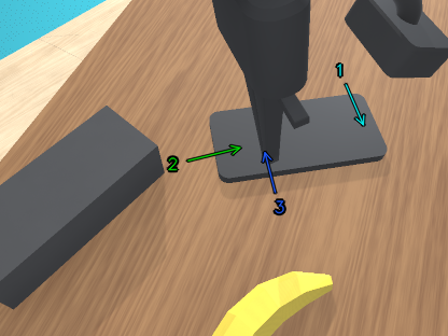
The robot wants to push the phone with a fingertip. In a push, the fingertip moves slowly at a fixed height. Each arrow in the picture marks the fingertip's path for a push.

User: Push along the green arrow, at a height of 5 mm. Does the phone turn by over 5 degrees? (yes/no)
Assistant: no
